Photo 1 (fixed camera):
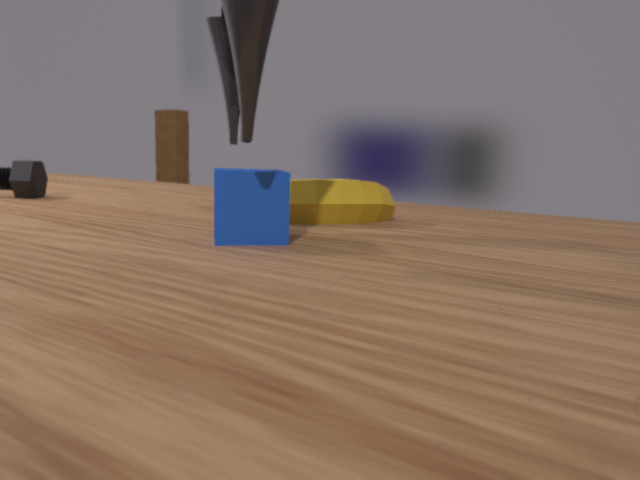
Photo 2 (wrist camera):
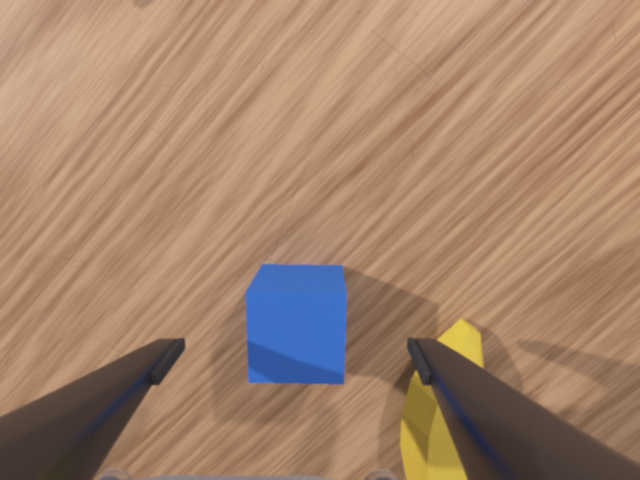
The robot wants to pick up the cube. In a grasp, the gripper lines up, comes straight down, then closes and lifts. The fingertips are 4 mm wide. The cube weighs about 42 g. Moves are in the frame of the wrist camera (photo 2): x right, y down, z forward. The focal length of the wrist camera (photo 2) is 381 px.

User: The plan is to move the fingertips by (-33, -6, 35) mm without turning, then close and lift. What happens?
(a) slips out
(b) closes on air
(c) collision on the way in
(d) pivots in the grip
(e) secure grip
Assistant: c

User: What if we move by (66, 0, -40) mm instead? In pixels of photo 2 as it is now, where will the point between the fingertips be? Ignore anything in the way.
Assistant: (576, 390)

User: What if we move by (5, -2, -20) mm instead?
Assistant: (309, 354)

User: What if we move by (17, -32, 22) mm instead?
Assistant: (344, 245)

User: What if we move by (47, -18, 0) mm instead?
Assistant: (438, 288)

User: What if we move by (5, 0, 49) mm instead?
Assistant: (314, 313)

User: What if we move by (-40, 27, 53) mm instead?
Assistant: (218, 369)

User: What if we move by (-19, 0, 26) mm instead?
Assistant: (253, 324)

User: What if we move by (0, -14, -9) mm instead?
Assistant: (294, 303)
